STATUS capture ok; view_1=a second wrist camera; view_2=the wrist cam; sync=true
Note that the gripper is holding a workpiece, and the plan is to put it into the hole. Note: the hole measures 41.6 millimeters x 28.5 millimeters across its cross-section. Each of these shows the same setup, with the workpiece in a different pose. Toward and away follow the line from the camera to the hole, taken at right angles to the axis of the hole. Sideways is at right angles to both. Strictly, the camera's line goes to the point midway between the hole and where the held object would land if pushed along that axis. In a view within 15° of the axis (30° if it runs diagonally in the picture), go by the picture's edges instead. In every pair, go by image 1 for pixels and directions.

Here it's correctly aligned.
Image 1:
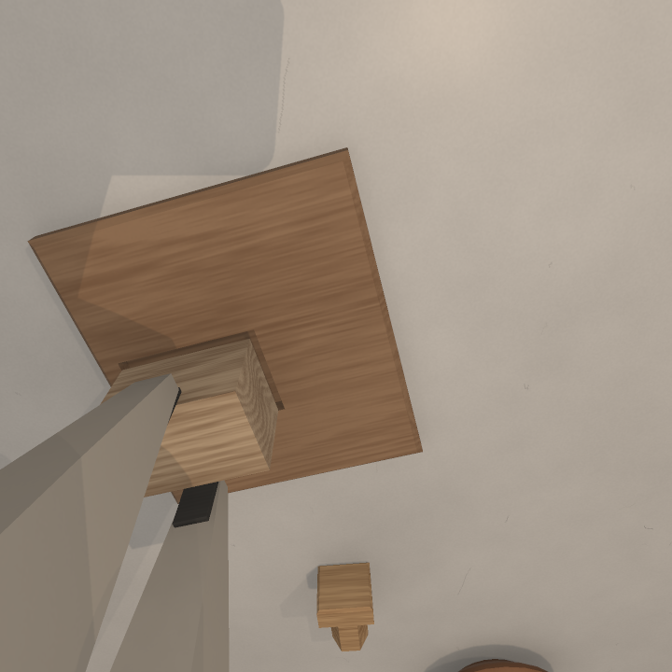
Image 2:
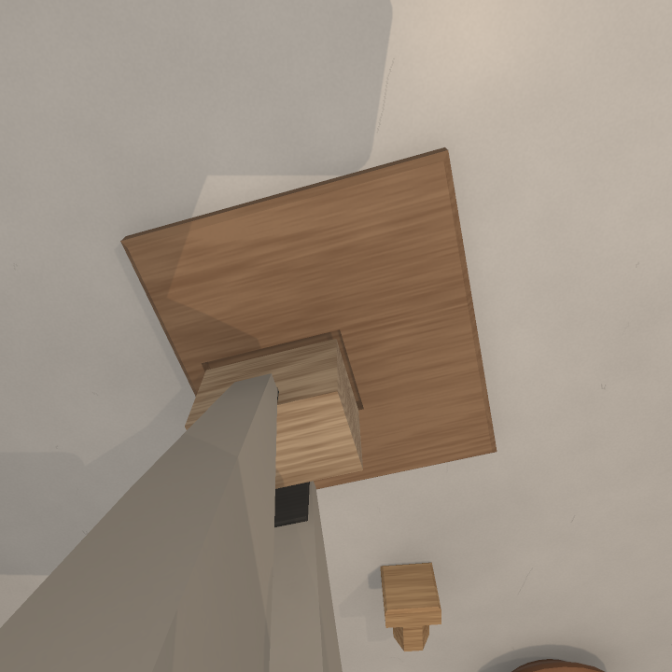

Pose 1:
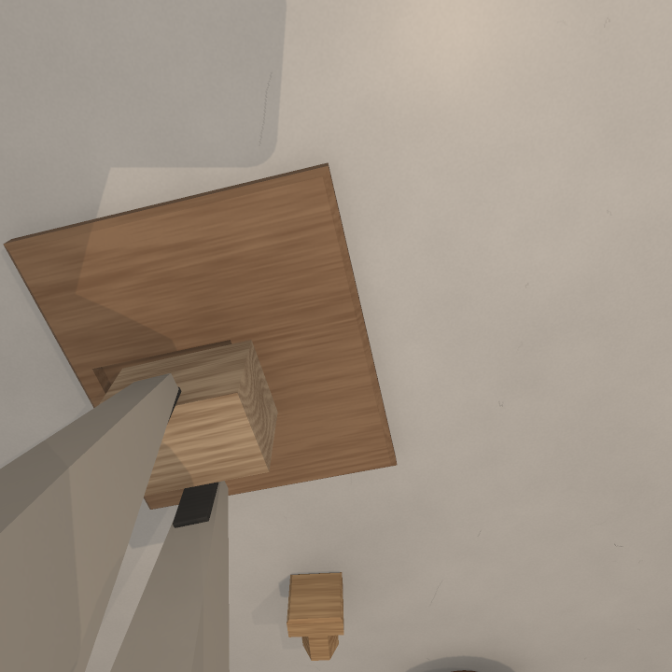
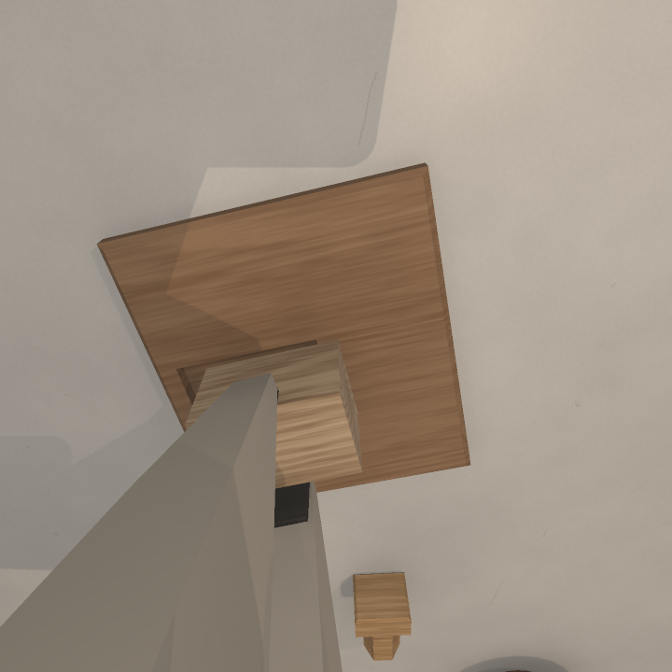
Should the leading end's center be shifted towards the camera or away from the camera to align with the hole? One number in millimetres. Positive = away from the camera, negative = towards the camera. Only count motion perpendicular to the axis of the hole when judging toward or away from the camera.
+4.7

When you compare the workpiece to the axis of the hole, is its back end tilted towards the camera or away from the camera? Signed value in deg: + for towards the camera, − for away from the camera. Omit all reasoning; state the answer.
0

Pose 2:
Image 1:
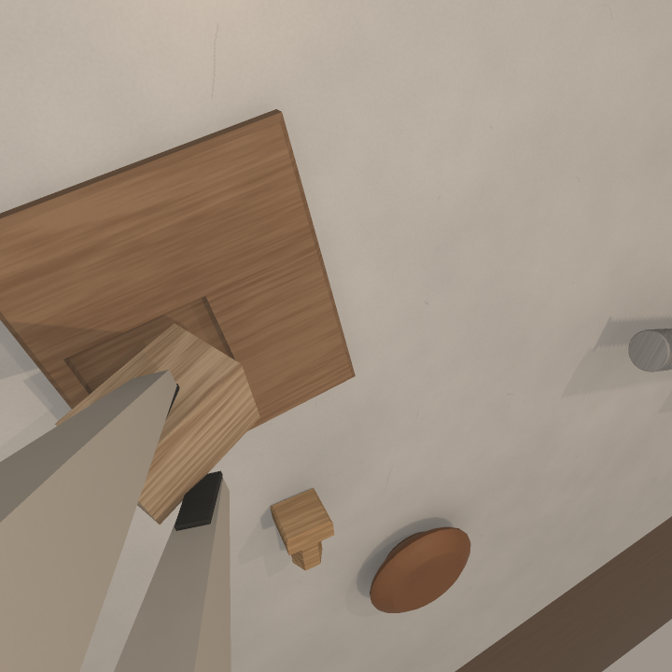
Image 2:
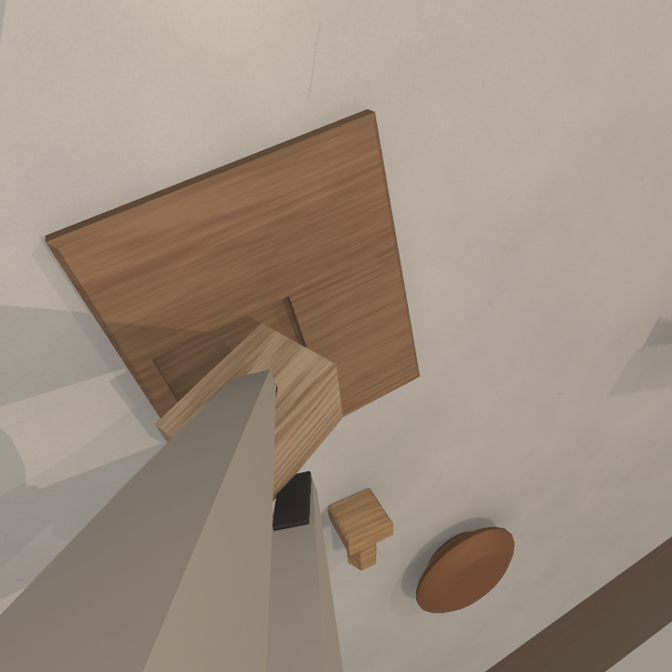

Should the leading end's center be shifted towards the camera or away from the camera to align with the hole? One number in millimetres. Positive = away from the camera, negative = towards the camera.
-1.6

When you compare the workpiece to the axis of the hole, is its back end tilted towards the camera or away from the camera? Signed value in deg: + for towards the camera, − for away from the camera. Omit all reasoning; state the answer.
-7

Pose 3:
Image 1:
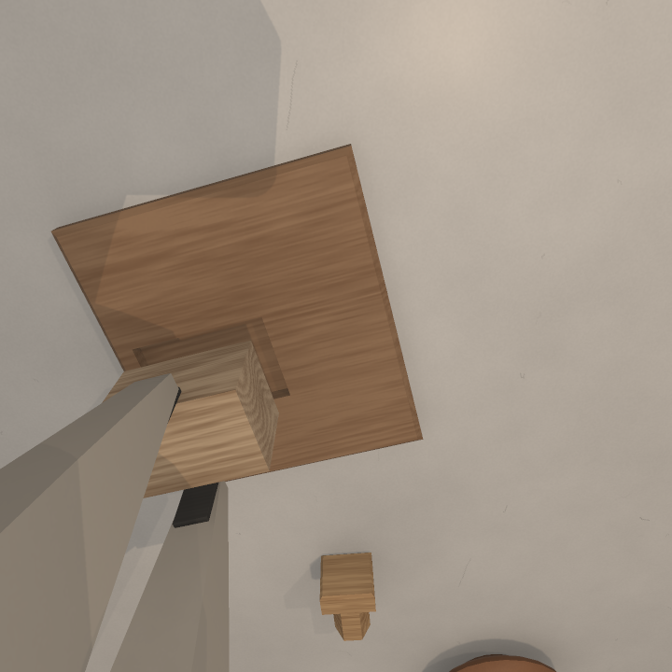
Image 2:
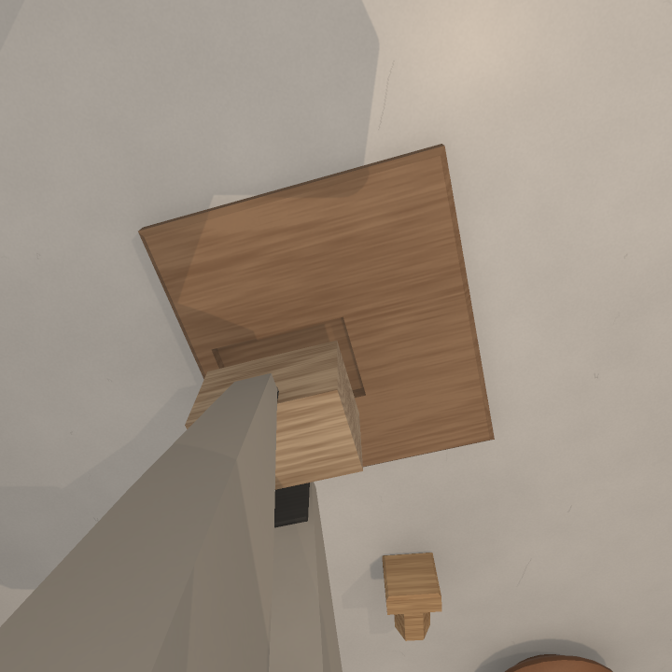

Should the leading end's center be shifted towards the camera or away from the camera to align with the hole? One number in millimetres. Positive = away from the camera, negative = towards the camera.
-0.9

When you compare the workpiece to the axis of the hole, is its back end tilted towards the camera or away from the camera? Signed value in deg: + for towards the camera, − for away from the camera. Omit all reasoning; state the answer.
0

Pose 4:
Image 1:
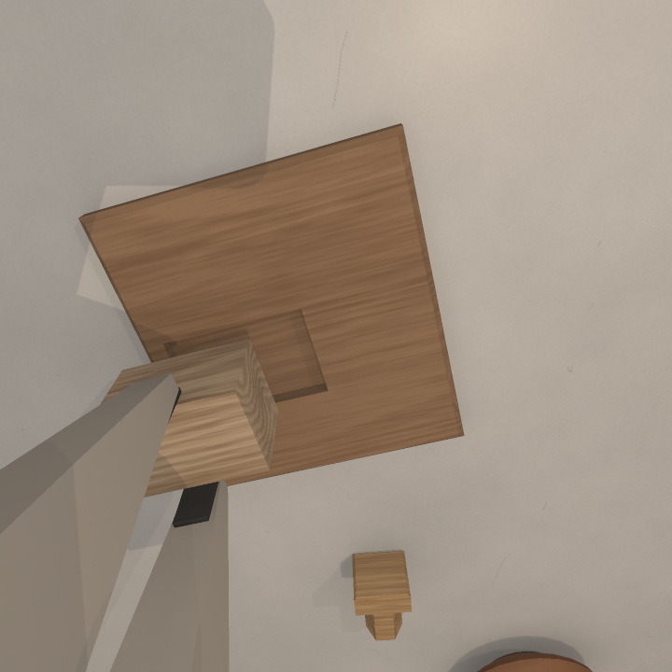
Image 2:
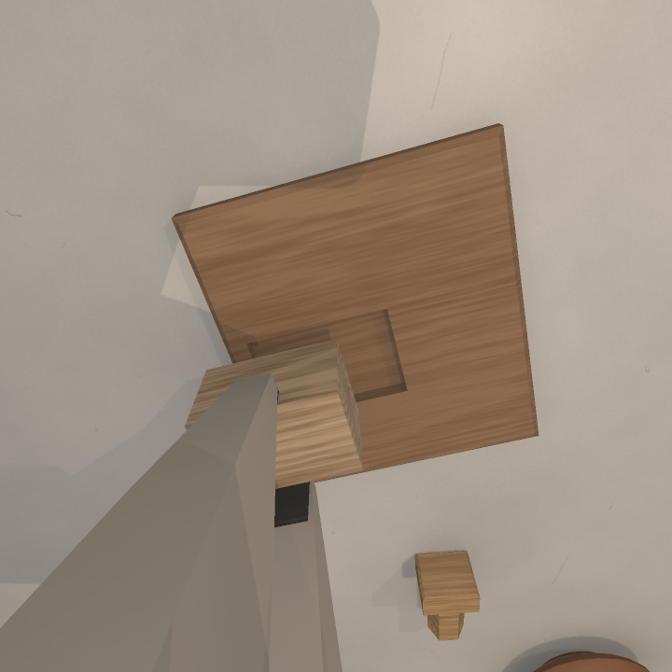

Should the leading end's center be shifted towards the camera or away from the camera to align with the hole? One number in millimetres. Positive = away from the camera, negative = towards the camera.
-9.7

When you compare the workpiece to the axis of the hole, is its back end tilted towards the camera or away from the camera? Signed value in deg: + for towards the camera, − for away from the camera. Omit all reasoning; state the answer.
0
